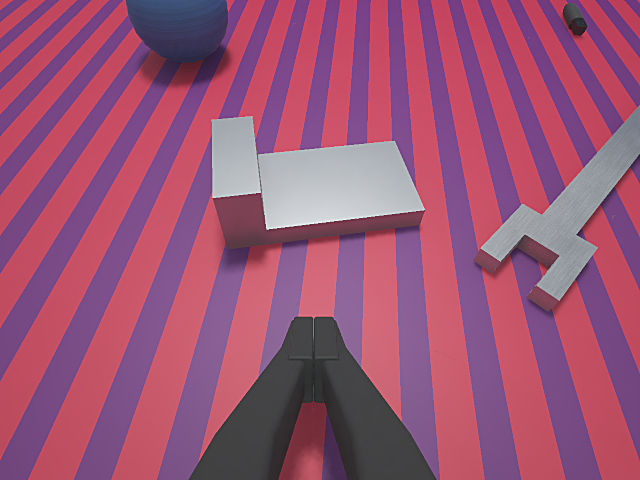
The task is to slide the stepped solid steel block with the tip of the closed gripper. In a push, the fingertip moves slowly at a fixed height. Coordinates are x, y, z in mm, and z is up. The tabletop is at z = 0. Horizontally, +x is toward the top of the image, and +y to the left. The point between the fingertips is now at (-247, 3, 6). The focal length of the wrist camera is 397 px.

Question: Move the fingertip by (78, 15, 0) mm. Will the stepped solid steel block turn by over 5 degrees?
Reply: Yes

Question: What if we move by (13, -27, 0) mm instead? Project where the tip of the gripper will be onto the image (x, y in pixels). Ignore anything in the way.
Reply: (378, 305)

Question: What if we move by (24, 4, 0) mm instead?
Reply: (305, 282)

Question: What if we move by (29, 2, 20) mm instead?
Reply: (309, 245)
